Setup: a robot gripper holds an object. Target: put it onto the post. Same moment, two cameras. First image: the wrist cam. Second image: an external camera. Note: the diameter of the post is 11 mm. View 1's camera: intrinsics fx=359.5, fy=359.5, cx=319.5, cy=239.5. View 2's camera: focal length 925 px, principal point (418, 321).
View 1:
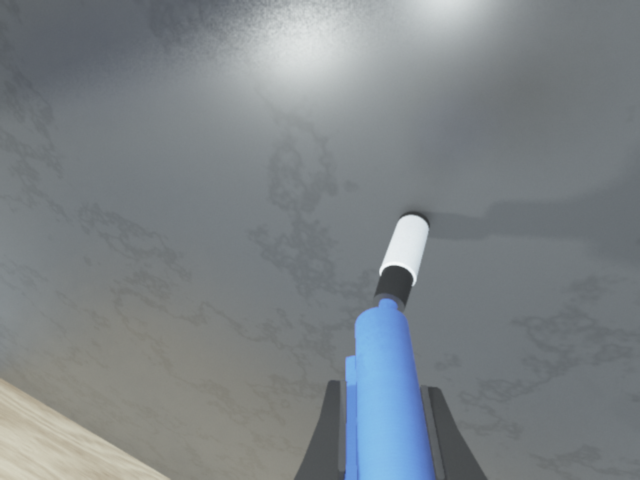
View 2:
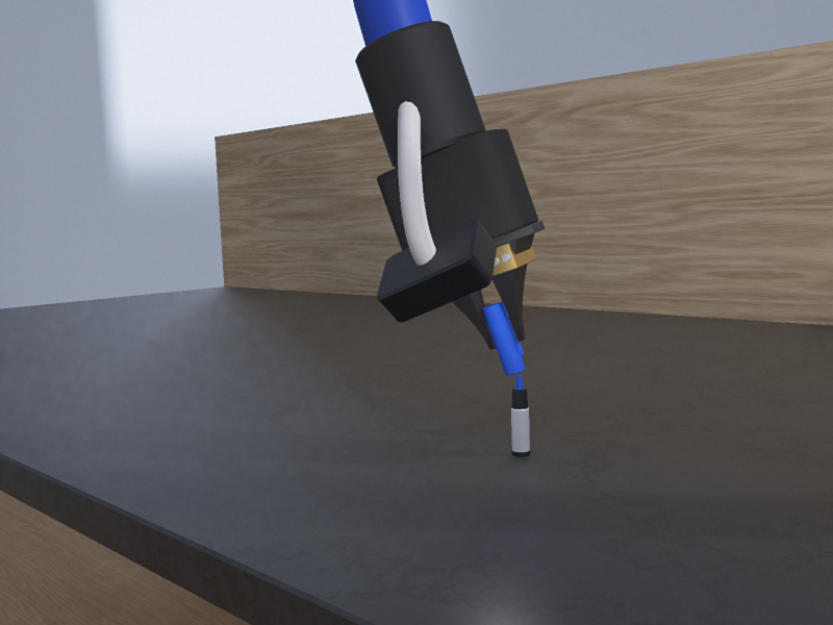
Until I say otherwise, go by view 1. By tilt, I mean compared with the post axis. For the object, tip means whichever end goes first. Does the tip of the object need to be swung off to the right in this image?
Yes.

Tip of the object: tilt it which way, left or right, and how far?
16.4° to the right
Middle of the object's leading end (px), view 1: (381, 325)
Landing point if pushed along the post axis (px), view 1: (384, 315)
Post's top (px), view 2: (519, 376)
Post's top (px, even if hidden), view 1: (381, 326)
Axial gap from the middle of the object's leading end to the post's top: 4 mm

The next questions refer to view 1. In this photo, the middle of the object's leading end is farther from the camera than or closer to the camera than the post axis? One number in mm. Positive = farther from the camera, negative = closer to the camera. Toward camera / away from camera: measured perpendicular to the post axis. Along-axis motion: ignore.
-5

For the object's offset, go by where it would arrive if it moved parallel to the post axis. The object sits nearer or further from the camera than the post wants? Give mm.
Nearer, 5 mm.
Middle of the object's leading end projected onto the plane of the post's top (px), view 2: (515, 377)

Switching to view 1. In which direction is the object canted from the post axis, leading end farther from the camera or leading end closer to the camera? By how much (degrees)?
Farther, 6.9 degrees
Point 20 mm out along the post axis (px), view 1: (362, 388)
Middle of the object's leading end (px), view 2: (515, 372)
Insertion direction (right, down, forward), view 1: [0.36, -0.58, 0.73]
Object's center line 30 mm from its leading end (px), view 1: (391, 436)
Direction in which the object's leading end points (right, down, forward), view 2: [0.34, 0.94, 0.06]
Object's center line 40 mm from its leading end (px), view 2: (495, 315)
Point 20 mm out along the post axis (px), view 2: (518, 346)
